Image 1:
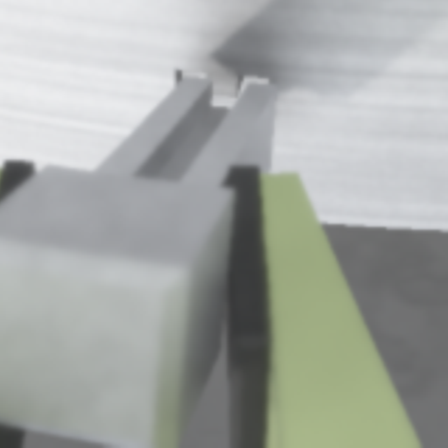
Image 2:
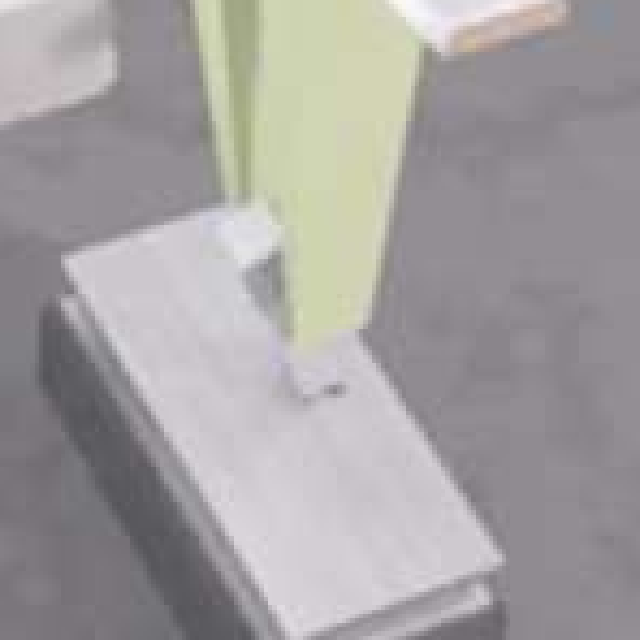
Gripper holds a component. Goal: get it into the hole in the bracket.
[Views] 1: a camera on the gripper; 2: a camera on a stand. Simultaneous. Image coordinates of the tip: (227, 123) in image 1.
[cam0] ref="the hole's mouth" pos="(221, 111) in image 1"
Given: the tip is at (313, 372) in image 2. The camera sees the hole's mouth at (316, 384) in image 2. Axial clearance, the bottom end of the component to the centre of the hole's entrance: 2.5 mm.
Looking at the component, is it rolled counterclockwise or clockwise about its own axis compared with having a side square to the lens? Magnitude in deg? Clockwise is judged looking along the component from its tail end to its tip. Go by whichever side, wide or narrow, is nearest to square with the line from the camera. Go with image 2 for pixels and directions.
Can't tell exactly from this view: somewhere between 15° clockwise and 15° counterclockwise. A closer look or another angle would help.
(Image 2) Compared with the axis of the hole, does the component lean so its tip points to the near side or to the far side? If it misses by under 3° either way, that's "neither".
far side
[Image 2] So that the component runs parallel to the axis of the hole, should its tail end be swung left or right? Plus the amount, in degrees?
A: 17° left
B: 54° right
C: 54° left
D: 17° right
D
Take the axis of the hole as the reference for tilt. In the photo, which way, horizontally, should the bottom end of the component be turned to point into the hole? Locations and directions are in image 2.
Left
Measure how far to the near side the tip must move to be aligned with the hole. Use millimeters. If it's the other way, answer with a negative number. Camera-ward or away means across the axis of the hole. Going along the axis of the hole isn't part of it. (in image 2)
0.6
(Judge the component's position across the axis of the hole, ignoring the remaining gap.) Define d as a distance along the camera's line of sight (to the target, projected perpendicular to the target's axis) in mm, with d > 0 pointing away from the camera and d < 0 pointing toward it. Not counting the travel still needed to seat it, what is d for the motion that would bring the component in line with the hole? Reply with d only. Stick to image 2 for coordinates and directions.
-0.6
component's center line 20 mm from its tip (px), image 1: (182, 189)
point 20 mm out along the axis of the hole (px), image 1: (168, 249)
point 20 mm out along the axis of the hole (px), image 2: (328, 315)
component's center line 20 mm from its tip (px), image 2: (289, 317)
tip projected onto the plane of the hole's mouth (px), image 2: (311, 380)
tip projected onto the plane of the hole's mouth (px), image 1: (233, 108)
